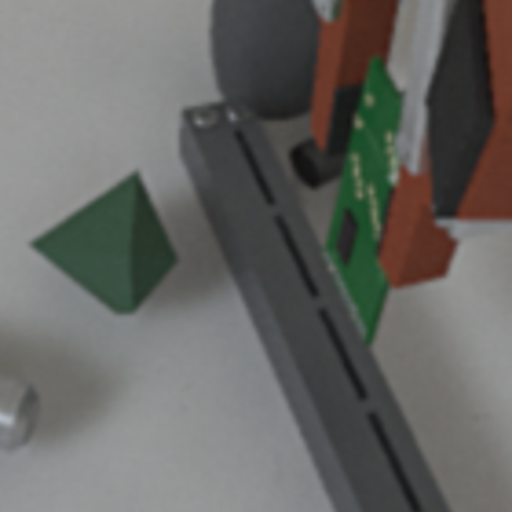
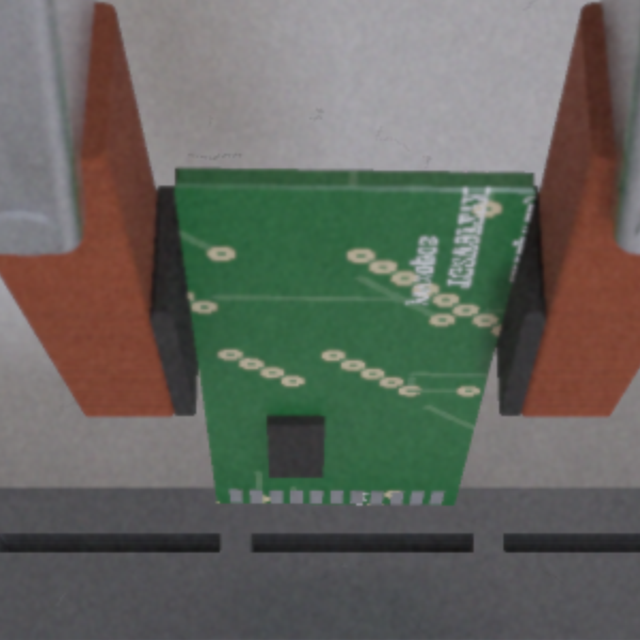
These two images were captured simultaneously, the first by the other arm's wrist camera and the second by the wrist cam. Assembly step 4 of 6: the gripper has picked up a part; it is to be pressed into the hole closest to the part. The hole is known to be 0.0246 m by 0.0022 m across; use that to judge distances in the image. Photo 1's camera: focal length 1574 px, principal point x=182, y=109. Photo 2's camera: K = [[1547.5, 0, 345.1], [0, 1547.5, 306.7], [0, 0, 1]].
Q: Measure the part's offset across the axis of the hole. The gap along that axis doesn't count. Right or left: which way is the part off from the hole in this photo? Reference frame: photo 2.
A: It's off to the left.
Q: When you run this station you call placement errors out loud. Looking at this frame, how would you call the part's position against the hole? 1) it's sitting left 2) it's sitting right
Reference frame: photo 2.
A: 1
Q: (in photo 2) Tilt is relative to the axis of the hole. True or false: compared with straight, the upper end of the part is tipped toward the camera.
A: False
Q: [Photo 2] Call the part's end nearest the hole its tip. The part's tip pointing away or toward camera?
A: toward
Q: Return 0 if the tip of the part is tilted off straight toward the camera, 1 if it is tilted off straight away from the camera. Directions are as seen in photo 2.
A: 0
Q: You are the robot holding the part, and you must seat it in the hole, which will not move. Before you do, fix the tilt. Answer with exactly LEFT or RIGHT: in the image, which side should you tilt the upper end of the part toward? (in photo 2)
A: LEFT
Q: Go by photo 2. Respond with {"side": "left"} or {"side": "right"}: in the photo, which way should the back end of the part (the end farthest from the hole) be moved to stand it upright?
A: {"side": "left"}
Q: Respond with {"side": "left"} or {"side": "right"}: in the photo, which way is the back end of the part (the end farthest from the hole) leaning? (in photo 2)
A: {"side": "right"}
